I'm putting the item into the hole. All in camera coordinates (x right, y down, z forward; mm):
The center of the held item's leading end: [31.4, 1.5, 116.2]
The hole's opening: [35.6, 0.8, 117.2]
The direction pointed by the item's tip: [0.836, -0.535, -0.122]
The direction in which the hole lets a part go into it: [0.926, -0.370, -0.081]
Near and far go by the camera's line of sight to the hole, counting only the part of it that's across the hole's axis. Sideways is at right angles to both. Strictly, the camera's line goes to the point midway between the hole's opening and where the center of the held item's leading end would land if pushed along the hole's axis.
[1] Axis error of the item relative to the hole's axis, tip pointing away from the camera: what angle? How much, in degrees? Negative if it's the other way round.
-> -3.7

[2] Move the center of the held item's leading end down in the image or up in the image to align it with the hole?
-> Down

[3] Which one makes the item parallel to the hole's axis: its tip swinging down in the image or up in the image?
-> Down

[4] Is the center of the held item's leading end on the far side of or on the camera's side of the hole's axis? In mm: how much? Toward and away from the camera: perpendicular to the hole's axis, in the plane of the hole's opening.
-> Camera's side, 1.4 mm
